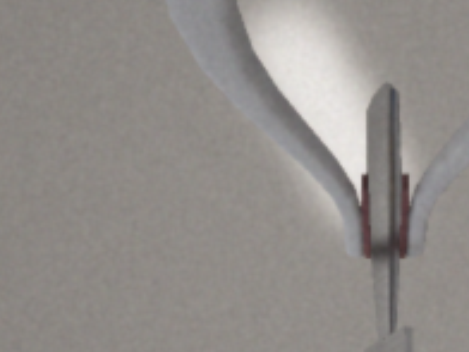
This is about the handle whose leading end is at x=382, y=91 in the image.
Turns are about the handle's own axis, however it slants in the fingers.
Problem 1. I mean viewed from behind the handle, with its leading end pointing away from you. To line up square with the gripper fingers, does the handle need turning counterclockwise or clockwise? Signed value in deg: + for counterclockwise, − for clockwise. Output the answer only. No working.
31
